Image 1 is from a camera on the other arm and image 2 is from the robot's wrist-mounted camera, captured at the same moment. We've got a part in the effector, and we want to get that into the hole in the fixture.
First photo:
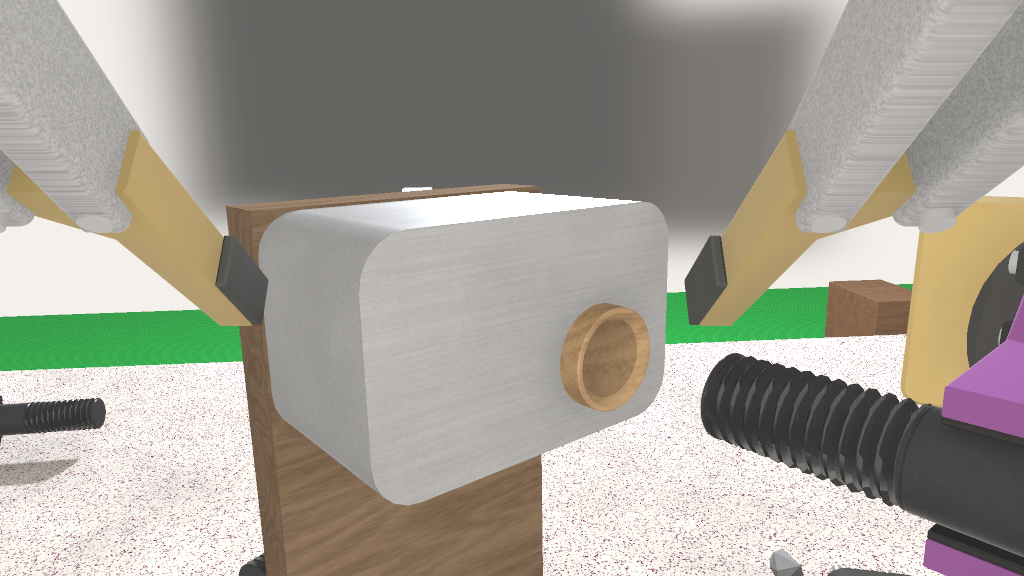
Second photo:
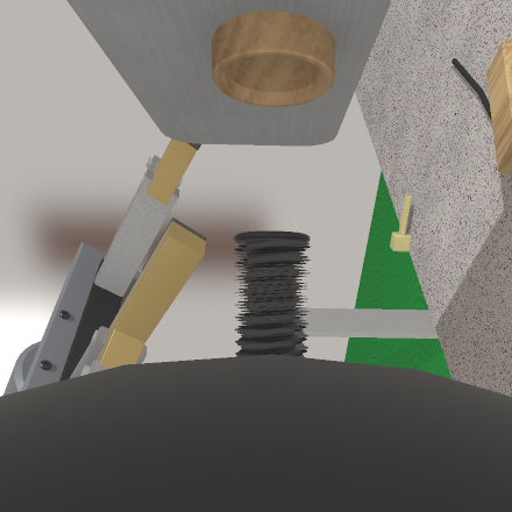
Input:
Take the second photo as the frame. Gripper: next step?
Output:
It's lined up and straight, so slide it straight in.
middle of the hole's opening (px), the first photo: (616, 360)
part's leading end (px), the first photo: (725, 394)
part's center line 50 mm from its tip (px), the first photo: (987, 480)
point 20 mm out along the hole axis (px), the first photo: (680, 380)
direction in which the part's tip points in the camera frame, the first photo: [-0.63, -0.17, 0.76]
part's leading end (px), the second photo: (271, 235)
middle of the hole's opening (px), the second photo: (273, 83)
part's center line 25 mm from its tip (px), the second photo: (271, 336)
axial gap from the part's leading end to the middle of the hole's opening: 32.2 mm
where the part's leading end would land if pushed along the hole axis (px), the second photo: (273, 83)
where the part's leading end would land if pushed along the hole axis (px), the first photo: (615, 360)
